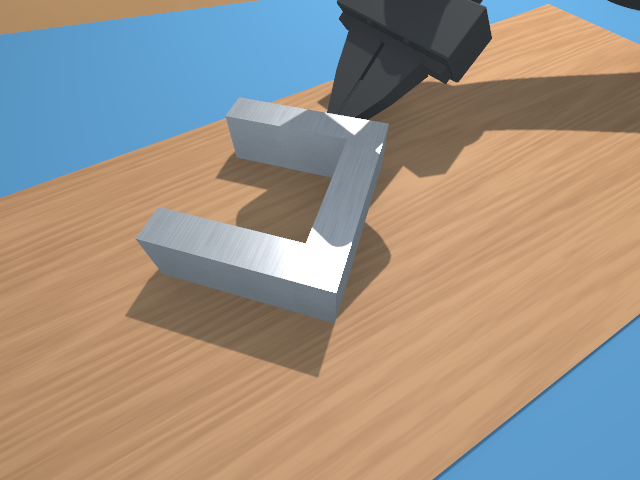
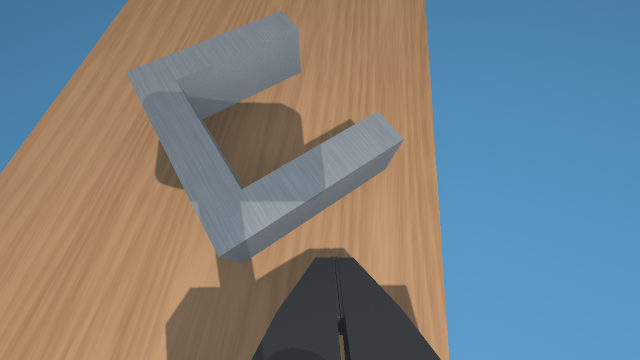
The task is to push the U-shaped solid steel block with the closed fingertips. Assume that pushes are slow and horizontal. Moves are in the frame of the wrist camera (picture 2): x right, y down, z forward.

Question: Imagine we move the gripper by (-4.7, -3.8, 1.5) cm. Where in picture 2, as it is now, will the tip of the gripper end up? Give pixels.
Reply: (248, 186)

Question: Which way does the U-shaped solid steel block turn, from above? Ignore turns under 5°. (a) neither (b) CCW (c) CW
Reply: c
